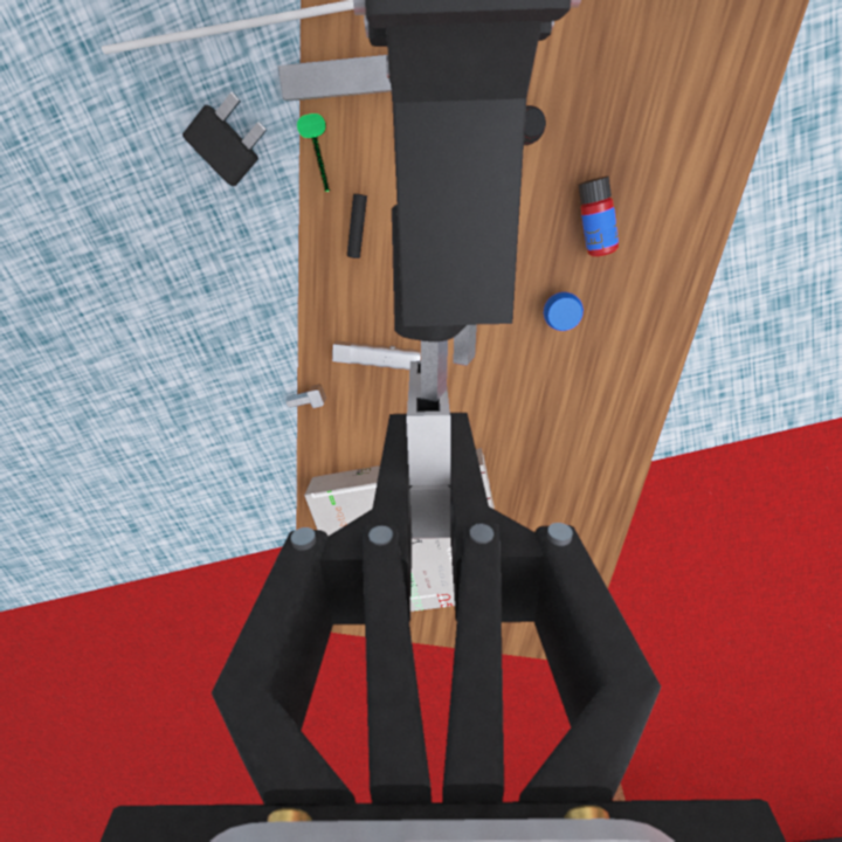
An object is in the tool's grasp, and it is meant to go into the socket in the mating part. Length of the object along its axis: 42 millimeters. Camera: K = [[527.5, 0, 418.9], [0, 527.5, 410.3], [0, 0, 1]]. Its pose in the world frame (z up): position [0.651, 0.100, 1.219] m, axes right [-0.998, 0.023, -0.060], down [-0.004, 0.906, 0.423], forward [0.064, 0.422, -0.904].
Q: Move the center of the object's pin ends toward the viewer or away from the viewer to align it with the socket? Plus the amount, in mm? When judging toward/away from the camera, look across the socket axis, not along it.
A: Toward, 3.3 mm
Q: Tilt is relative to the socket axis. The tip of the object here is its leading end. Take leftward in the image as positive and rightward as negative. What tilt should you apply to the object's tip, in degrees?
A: -2°
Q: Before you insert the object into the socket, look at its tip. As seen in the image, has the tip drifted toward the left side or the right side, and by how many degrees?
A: The left side, 2 degrees
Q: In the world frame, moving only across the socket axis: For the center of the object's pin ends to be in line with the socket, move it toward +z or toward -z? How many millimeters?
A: +z, 3.5 mm
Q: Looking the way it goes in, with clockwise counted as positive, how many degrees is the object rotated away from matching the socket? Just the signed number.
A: +23
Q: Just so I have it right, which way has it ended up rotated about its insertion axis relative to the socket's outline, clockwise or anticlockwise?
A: Clockwise
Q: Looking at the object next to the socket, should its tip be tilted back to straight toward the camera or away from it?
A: Its tip should be tilted back toward the camera.
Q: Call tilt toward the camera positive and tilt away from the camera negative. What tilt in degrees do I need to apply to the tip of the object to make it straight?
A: +2°
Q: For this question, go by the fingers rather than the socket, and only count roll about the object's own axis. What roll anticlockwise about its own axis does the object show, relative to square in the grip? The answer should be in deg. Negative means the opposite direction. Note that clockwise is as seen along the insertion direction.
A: -23
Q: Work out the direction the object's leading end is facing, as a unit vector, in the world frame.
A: [0.03, 1.00, -0.06]
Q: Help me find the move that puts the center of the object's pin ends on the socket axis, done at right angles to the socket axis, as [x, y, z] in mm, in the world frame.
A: [5.4, 0.1, 3.5]
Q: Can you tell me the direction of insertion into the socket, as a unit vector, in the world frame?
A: [0.00, 1.00, -0.03]
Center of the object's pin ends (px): [450, 377]
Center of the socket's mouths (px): [427, 384]
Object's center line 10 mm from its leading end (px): [451, 339]
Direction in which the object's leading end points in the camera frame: [0.00, 0.88, 0.48]
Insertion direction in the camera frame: [0.03, 0.89, 0.45]
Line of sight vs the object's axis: 65°
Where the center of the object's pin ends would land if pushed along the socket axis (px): [450, 379]
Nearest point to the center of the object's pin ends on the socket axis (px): [427, 382]
